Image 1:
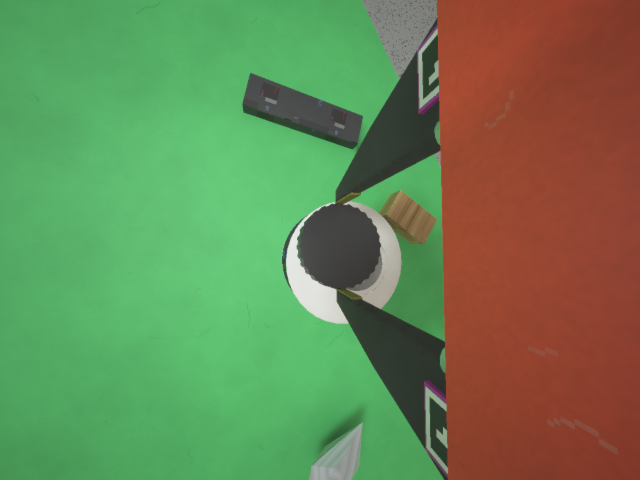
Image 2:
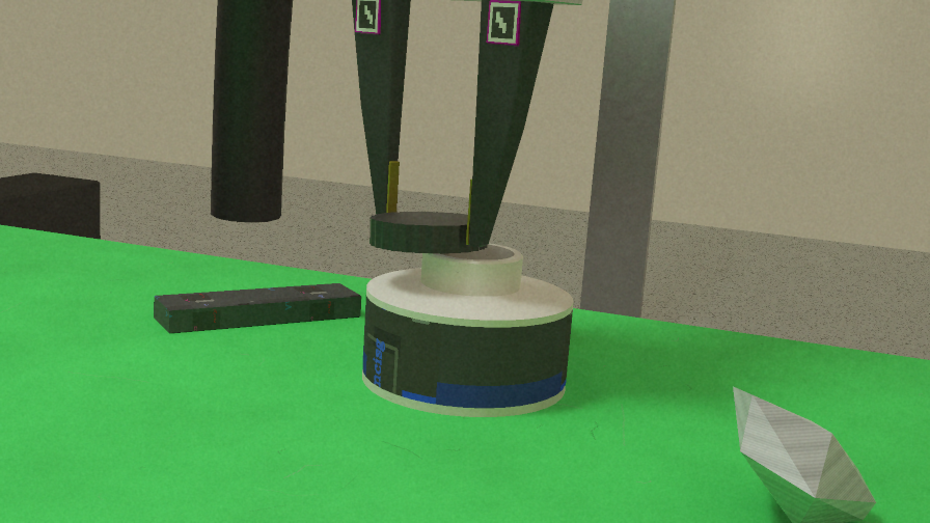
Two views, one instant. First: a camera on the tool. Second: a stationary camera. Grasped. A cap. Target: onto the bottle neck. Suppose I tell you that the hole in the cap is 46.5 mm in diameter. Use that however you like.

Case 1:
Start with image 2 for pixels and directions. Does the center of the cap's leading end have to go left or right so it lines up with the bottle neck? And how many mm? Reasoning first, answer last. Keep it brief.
Leading end at [428, 244], bottle neck at [473, 250]
Gap along the axis ≈ 2.0 mm
Pushed straight on, it lands at [428, 249]
Its miss has a component of 44.6 px left
Scale that way ≈ 2.24 px/mm
Offset = 44.6 / 2.24 = 19.9 mm
Answer: Right, 19.9 mm
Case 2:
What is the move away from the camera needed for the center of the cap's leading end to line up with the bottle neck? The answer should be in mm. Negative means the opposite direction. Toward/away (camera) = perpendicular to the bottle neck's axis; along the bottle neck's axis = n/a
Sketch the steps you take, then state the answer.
Image 2: leading end at [428, 244], bottle neck at [473, 250]
Image 1: leading end at [335, 246], bottle neck at [357, 263]
Let g be the gap along the axis, d the offset away from image 2's camera, and s the offset to the right in image 2
s ≈ -19.9 mm
In image 2 it looks 1.3 mm out along the axis: 0.98 g + 0.2 d = 1.3
In image 1 it looks -8.4 mm across the axis (down is positive): -0.85 d + 0.53 s = -8.4
Solving: g = 1.8 mm, d = -2.5 mm
Answer: 2.5
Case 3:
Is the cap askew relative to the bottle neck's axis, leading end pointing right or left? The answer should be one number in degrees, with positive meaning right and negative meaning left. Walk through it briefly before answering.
Leading end at [428, 244]
10 mm back along its center line: [429, 222]
If it were straight, that would be at [430, 222]
The difference has a component of 0.9 px left
At about 2.26 px/mm, that's 0.9 / 2.26 = 0.4 mm
Its tail end leans asin(0.4 / 10) = 2° that way, so its leading end points right
Answer: 2
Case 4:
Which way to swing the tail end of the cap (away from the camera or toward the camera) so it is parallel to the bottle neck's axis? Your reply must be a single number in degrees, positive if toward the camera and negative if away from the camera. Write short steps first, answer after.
If it were straight, the cap would be seen about 78° from end-on
It's seen about 82° from end-on
Its tail end leans 82 - 78 = 4° away from the camera, so its leading end points toward the camera
Answer: 4
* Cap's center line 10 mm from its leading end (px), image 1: [341, 245]
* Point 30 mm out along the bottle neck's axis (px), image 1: [380, 267]
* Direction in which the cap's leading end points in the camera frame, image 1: [-0.25, 0.10, 0.96]
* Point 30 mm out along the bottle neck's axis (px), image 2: [478, 184]
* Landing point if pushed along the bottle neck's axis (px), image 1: [334, 246]
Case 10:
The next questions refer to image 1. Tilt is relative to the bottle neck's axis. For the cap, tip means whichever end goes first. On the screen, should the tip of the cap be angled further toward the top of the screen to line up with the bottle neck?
Yes
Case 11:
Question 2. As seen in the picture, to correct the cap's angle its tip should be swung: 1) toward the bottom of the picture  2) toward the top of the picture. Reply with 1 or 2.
2
